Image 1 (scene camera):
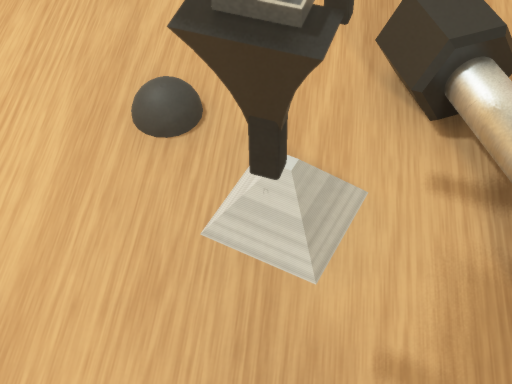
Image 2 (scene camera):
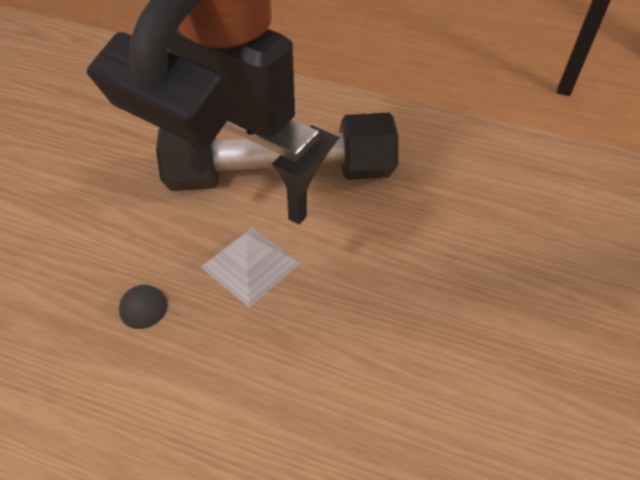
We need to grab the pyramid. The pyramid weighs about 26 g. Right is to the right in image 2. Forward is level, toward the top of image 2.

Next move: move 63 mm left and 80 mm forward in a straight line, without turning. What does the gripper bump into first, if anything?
Nothing
